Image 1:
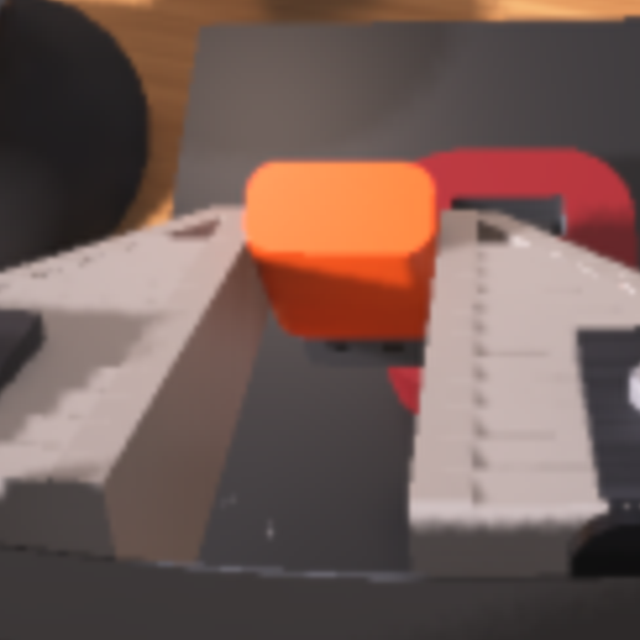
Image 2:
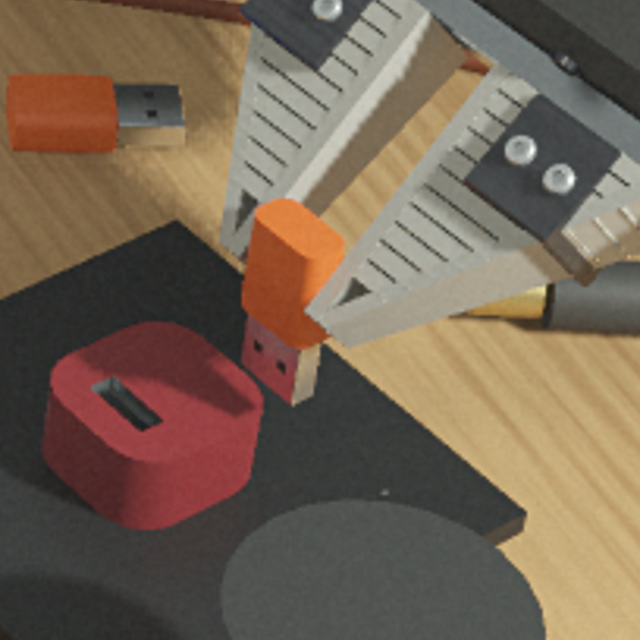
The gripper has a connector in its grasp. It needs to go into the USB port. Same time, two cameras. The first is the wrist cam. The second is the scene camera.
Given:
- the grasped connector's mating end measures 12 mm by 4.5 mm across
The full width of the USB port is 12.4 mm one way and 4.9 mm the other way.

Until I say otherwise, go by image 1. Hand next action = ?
Move the connector 16 mm right and 16 mm farther from the camera. Then slide it straight in.

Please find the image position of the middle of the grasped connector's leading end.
(371, 346)

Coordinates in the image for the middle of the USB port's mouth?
(508, 216)

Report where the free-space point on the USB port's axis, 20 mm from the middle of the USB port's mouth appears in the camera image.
(507, 122)

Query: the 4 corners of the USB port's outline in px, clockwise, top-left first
(451, 197), (564, 195), (566, 234), (451, 237)

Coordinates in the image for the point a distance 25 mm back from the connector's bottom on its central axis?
(345, 234)

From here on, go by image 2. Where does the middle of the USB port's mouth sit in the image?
(127, 404)

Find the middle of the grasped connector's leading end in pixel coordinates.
(276, 379)

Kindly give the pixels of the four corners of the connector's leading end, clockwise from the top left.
(239, 363), (261, 352), (313, 396), (291, 407)

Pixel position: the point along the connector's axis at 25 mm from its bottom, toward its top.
(296, 252)

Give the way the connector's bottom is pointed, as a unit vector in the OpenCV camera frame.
[-0.03, 0.75, 0.66]

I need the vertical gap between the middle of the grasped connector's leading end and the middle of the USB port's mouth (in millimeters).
7 mm

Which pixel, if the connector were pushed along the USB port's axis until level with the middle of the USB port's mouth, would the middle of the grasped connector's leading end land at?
(270, 412)

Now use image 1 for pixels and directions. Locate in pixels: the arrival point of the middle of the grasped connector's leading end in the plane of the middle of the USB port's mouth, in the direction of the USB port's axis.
(378, 368)

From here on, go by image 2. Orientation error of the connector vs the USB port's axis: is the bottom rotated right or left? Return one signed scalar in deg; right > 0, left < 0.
+1

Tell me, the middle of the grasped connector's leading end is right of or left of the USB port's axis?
Right

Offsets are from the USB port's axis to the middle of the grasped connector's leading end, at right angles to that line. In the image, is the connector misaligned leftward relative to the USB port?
No
